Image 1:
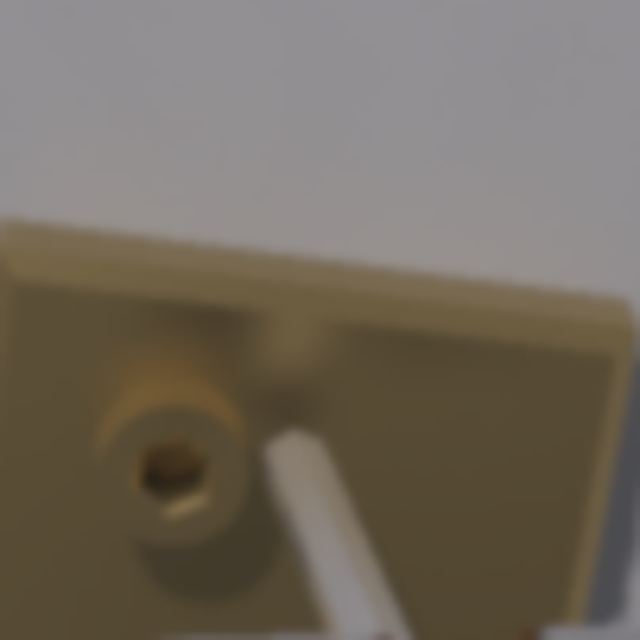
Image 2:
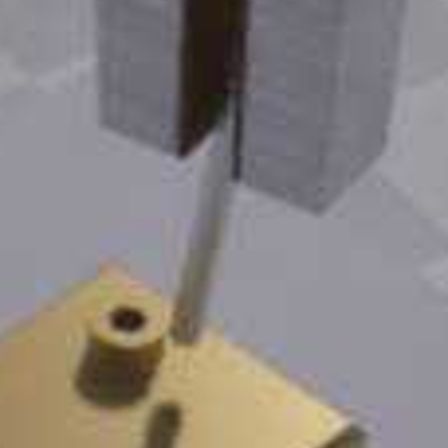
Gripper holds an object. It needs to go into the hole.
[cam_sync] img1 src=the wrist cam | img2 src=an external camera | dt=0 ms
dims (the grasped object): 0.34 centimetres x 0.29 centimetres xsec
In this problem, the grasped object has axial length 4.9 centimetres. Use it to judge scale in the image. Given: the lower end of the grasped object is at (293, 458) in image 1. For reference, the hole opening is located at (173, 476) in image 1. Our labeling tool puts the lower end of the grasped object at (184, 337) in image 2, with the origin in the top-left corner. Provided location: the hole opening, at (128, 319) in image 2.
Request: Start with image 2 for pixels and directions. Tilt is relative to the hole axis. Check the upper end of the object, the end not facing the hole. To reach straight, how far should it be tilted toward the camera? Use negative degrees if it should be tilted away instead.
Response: -6°

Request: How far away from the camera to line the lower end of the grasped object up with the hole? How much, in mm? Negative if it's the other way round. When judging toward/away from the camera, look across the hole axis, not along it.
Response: 2.3

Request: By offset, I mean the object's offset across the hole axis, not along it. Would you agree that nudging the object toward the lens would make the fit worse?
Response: Yes

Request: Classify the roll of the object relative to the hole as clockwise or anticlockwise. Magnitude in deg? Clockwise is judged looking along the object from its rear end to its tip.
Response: anticlockwise, 10 degrees

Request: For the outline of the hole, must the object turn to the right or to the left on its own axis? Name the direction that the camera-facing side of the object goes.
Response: left
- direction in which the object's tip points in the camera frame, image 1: [-0.25, -0.31, 0.92]
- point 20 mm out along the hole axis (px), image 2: (140, 171)
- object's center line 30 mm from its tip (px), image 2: (230, 137)
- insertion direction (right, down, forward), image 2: [0.00, 0.74, 0.67]
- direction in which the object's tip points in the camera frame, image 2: [-0.07, 0.67, 0.74]
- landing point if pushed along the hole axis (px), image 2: (184, 340)
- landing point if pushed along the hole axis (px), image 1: (292, 455)
